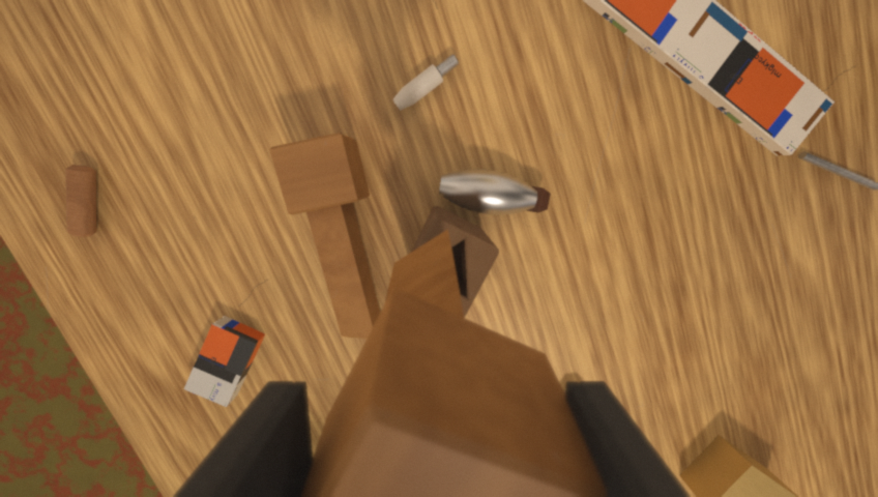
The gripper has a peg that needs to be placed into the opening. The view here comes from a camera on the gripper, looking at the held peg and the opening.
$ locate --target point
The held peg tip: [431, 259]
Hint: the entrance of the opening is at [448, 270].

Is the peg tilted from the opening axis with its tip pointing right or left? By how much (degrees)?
Left, 1°
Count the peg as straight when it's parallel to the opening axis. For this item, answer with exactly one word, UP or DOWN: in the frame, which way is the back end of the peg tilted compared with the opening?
DOWN
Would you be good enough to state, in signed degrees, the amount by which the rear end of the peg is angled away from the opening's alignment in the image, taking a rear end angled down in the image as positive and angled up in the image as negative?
+8°
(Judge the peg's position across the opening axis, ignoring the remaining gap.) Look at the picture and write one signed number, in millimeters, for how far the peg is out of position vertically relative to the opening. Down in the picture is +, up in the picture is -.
-7 mm
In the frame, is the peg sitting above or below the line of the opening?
Above
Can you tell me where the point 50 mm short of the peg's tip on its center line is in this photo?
[432, 335]
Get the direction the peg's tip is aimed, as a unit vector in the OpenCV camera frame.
[-0.04, -0.33, 0.94]
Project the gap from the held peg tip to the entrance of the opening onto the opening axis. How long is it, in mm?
9 mm
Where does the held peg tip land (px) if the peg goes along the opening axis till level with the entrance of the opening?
[431, 254]
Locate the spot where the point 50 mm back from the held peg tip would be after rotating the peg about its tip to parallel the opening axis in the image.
[428, 309]
